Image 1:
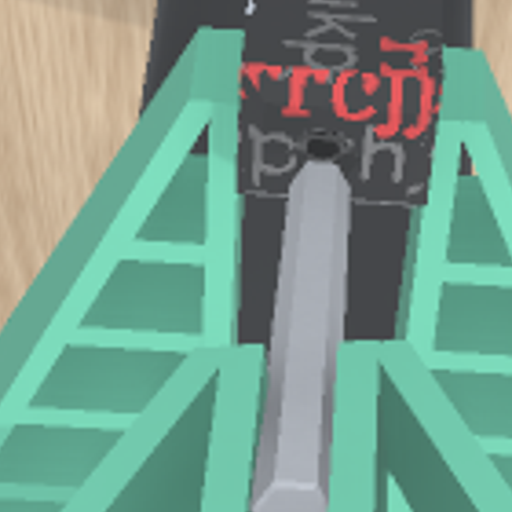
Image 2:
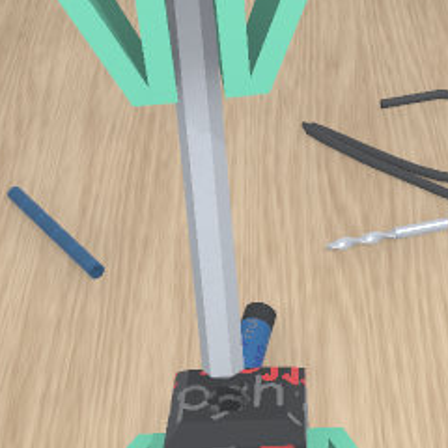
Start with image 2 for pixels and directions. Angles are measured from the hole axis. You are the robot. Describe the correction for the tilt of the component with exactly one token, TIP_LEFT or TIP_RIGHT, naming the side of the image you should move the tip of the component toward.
TIP_RIGHT

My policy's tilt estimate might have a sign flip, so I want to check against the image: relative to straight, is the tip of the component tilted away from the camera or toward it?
The tip is tilted toward the camera.
